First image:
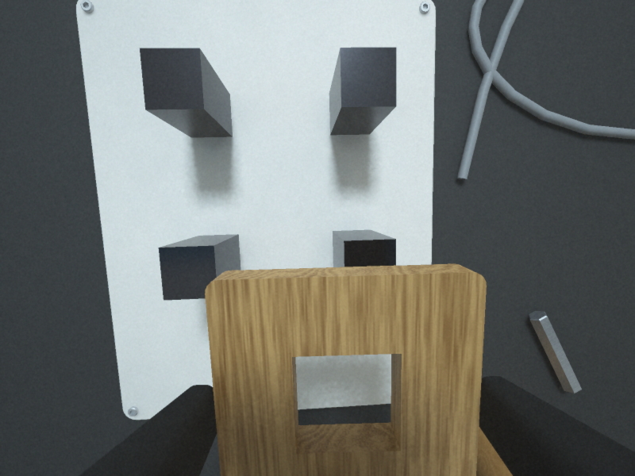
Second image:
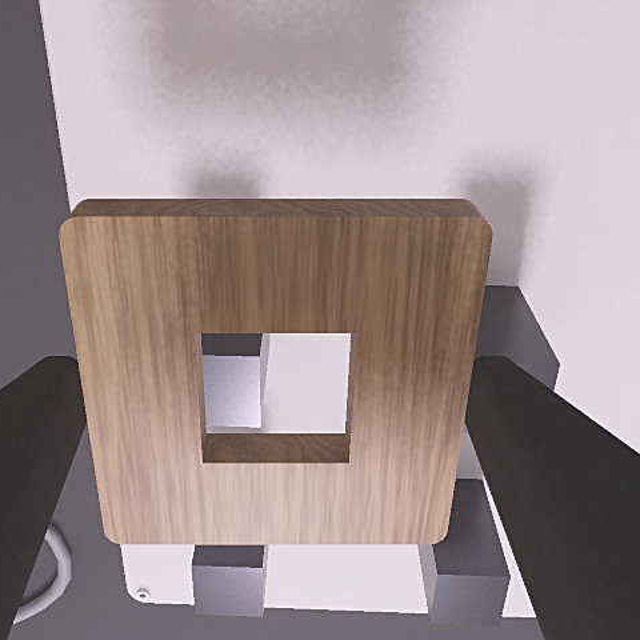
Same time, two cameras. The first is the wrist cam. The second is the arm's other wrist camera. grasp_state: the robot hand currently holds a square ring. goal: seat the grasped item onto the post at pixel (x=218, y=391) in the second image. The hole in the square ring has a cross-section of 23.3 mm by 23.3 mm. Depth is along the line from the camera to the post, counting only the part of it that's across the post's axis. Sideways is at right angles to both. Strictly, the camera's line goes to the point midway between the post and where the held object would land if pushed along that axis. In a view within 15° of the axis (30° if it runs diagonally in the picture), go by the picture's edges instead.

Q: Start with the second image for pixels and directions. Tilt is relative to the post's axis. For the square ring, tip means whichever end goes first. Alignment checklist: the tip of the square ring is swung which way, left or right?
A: left
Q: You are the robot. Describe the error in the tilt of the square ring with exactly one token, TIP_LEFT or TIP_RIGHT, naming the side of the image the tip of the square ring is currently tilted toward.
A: TIP_LEFT
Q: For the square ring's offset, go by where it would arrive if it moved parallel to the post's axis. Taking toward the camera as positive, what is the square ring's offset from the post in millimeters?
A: 24.2 mm
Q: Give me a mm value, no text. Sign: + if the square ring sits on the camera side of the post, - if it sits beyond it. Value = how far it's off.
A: 24.2
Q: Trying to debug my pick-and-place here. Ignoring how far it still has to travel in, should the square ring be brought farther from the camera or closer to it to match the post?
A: Farther
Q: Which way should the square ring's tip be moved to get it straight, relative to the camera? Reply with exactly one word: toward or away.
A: toward
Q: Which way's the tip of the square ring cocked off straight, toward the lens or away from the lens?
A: Away
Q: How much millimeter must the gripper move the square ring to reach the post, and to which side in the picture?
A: 9.8 mm to the left
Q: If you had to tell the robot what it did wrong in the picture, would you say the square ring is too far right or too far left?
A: I'd say it's too far right.
